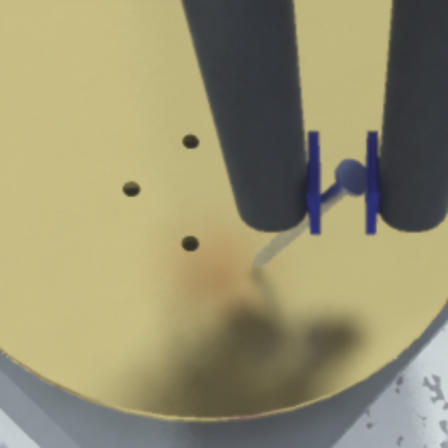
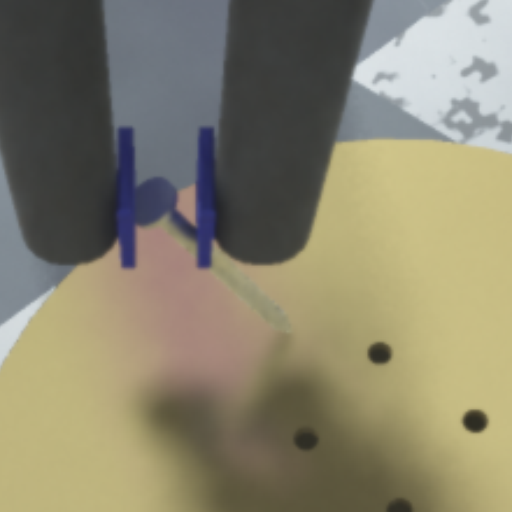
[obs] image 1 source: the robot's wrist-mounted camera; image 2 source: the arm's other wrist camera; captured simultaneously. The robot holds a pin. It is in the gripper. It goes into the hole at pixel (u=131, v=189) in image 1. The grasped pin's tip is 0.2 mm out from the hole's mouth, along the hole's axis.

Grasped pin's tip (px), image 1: [251, 267]
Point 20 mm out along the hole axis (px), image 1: [122, 139]
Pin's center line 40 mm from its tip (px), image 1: [337, 191]
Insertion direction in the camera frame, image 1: [-0.17, 0.29, 0.94]
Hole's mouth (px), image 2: [475, 421]
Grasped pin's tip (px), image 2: [291, 331]
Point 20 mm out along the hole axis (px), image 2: [491, 374]
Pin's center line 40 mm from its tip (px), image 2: [173, 222]
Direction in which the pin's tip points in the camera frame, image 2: [0.50, 0.28, 0.82]
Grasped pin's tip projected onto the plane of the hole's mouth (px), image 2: [291, 332]
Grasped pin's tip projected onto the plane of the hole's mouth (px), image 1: [251, 267]
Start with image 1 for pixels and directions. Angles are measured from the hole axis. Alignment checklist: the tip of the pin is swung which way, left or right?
left
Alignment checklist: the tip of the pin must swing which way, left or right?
right
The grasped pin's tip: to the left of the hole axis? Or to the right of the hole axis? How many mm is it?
Right, 27 mm
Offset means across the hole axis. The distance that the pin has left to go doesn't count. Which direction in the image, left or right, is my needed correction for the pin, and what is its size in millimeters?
Left, 27 mm
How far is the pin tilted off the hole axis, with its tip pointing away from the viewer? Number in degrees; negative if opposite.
3
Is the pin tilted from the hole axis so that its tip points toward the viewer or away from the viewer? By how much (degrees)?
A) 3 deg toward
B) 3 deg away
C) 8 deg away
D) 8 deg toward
B
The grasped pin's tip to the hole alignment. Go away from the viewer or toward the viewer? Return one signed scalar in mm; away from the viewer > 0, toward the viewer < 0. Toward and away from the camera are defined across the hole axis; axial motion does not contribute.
20
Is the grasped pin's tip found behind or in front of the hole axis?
In front
